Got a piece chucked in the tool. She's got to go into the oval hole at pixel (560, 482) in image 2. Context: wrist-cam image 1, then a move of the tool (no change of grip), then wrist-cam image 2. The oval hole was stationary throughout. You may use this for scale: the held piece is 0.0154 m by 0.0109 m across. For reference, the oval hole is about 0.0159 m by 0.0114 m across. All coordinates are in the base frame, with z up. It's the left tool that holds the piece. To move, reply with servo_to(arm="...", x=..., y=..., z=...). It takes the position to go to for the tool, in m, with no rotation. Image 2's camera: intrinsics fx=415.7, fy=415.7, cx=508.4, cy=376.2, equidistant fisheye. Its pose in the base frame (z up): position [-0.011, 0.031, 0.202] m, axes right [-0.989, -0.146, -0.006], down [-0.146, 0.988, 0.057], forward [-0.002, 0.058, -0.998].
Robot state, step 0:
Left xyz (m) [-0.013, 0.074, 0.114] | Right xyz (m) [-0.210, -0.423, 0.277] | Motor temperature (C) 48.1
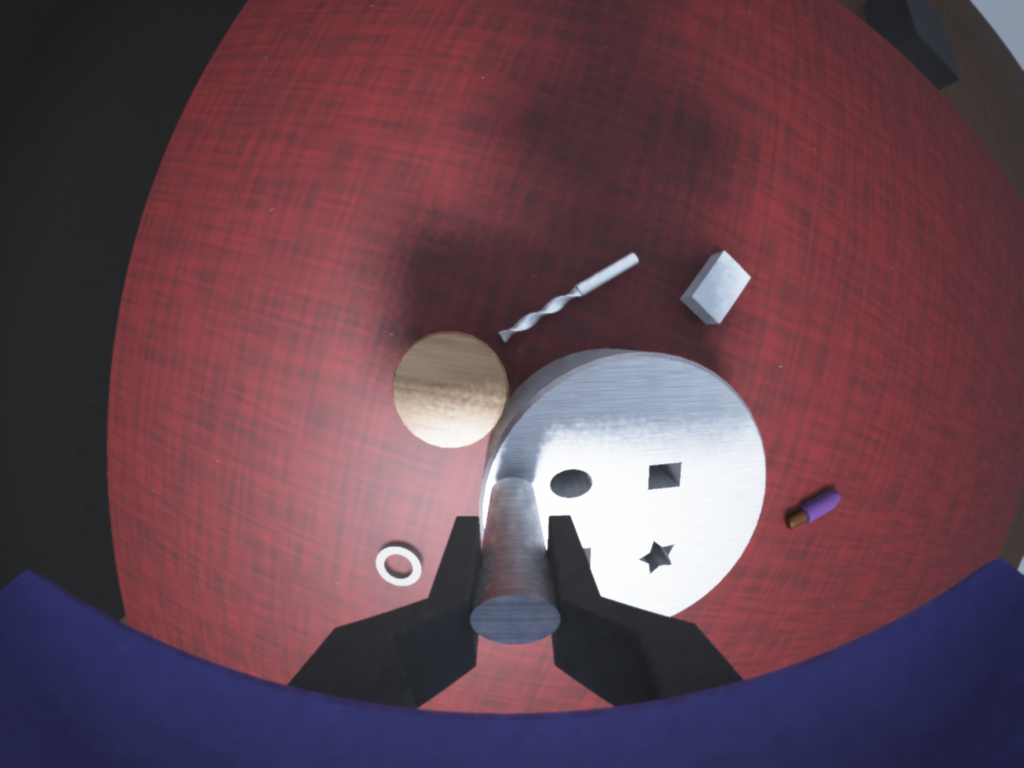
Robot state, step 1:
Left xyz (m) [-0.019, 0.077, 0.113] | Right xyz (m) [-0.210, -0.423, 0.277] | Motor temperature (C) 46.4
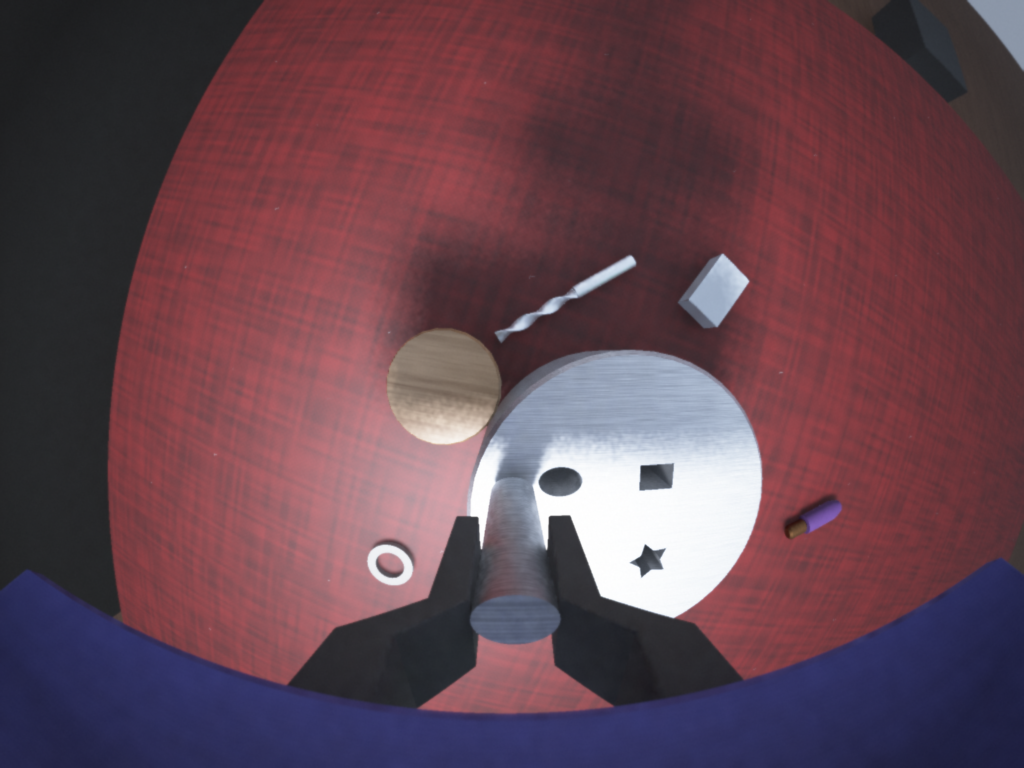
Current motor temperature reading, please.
46.4 C
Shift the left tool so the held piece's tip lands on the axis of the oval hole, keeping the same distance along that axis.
servo_to(arm="left", x=-0.036, y=0.073, z=0.113)
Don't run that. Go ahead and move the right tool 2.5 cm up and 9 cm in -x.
servo_to(arm="right", x=-0.300, y=-0.423, z=0.302)
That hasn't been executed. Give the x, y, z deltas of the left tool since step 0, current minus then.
[-0.006, 0.003, -0.001]
